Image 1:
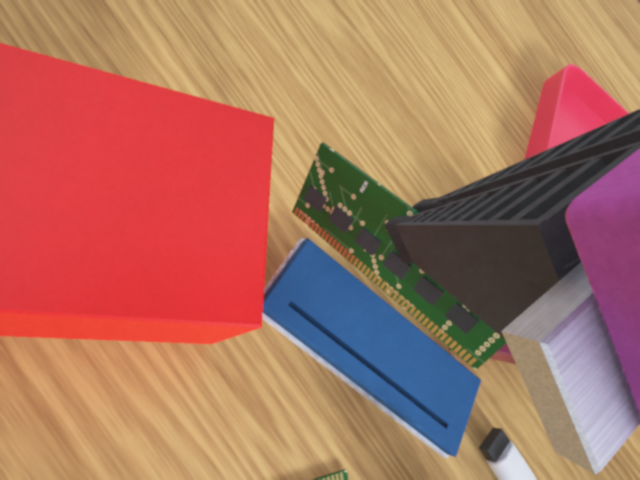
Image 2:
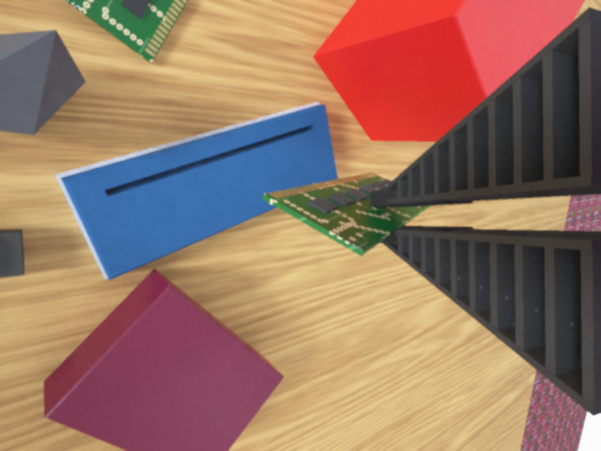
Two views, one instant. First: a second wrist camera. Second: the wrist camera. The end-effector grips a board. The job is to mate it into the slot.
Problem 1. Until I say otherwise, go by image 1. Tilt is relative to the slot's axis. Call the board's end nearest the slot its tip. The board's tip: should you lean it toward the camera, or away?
away
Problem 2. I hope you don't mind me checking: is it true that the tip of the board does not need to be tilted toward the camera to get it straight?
Yes
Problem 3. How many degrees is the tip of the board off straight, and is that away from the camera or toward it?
8°, toward the camera
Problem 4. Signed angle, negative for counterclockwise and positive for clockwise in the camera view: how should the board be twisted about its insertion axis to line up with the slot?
-20°
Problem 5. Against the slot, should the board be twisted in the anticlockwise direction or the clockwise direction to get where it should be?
anticlockwise
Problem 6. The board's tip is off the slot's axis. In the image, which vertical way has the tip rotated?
Down
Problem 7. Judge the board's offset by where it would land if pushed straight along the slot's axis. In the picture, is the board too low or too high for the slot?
It's too high in the picture.
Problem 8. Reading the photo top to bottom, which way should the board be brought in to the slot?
Toward the bottom
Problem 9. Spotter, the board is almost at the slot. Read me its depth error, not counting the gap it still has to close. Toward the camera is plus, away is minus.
+8.2 mm
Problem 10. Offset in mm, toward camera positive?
8.2 mm
